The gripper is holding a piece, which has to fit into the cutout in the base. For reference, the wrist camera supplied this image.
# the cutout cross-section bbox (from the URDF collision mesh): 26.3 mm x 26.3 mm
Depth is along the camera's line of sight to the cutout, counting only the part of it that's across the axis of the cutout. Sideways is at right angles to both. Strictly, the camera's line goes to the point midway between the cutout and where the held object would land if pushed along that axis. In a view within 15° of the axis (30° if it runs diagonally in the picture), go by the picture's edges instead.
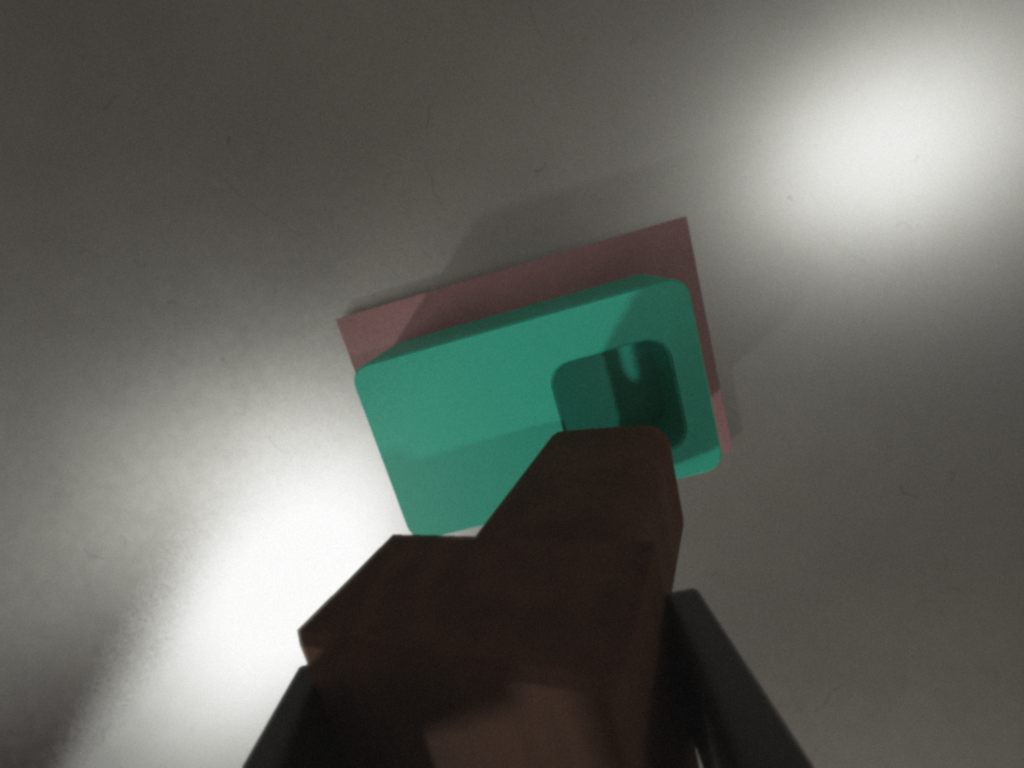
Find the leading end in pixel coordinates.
(613, 484)
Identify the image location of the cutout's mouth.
(619, 406)
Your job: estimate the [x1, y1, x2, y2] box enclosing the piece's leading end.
[543, 423, 687, 539]
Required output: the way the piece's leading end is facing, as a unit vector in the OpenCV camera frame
[0.39, -0.33, 0.86]
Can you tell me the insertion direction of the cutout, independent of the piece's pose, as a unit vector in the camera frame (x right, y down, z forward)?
[0.04, -0.25, 0.97]
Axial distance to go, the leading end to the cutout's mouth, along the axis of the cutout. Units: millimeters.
12.0 mm
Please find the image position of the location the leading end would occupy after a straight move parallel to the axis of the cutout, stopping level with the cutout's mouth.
(605, 461)
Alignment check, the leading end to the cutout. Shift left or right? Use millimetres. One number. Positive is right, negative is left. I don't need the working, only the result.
+8.0
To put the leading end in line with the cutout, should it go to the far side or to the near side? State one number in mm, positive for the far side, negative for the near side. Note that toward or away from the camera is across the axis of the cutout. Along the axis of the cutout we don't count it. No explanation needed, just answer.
-11.2
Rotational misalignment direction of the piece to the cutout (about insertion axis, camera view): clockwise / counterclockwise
clockwise
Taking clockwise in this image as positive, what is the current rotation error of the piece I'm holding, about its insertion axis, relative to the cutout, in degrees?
+2.4°
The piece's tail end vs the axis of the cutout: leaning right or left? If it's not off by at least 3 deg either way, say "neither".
Left
